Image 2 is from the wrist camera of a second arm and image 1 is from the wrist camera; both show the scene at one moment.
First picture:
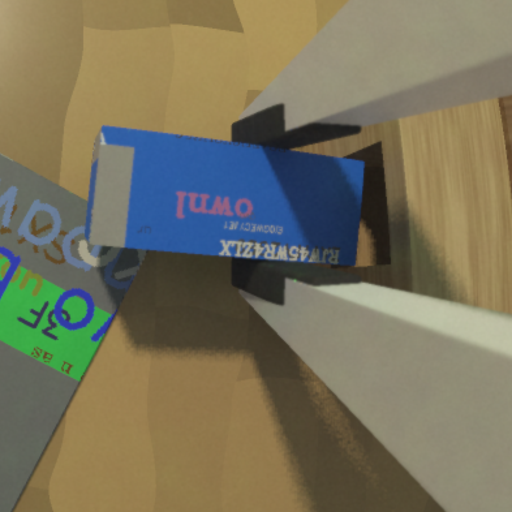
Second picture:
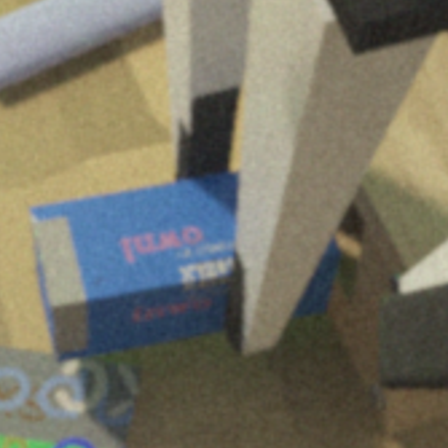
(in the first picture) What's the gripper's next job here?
Swing the grasped piece's rear end 6 deg toward the bottom of the picture, pivoting on its leading end. Roll it 8 deg counterclockwise, as seen from its rear end. Shift the grasped piece 4.3 mm to the near side. Then slide it straight in.
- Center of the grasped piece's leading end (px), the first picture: [336, 212]
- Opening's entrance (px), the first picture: [355, 209]
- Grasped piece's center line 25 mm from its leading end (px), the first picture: [235, 201]
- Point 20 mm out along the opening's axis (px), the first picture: [275, 209]
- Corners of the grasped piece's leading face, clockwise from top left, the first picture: [318, 167], [365, 161], [355, 265], [310, 256]
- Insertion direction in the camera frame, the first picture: [0.98, 0.00, 0.19]
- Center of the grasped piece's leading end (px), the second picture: [318, 235]
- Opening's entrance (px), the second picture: [332, 217]
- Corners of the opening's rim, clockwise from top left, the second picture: [312, 126], [364, 221], [351, 306], [303, 213]
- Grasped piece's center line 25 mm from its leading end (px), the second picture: [197, 258]
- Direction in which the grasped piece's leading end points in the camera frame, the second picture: [0.97, -0.19, 0.12]
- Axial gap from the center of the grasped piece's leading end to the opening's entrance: 2.5 mm
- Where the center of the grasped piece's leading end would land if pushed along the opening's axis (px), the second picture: [330, 232]
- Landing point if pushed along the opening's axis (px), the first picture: [345, 212]
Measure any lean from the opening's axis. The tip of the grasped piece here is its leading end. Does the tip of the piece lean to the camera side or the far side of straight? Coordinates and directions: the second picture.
It leans to the camera side, by 4°.
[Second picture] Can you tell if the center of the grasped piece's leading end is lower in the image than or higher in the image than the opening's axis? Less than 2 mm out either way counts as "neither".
Lower
